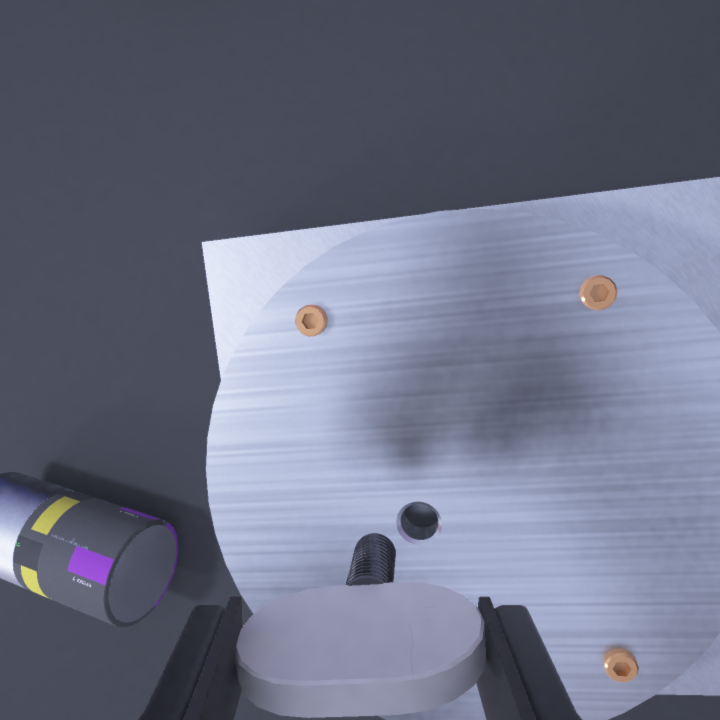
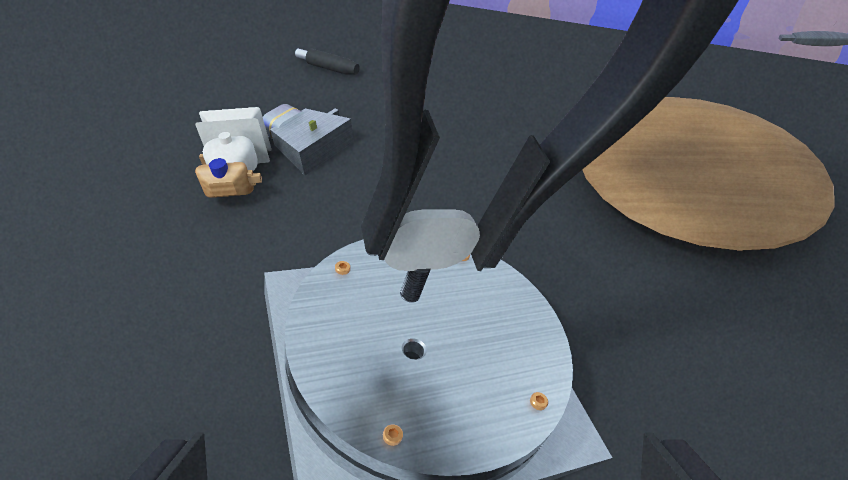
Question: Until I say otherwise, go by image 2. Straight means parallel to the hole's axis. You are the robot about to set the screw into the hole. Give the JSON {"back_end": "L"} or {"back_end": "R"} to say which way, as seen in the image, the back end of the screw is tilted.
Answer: {"back_end": "R"}

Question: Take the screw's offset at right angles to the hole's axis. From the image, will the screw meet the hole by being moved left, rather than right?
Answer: No

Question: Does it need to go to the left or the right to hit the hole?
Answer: right

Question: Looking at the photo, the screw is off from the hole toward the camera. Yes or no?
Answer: No

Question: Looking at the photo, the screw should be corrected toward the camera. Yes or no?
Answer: Yes

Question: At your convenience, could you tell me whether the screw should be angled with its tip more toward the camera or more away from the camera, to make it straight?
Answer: Away

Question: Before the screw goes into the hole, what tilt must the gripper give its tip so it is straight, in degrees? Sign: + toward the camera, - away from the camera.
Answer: -2°

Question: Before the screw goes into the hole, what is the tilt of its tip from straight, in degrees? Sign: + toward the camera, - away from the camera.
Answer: +2°
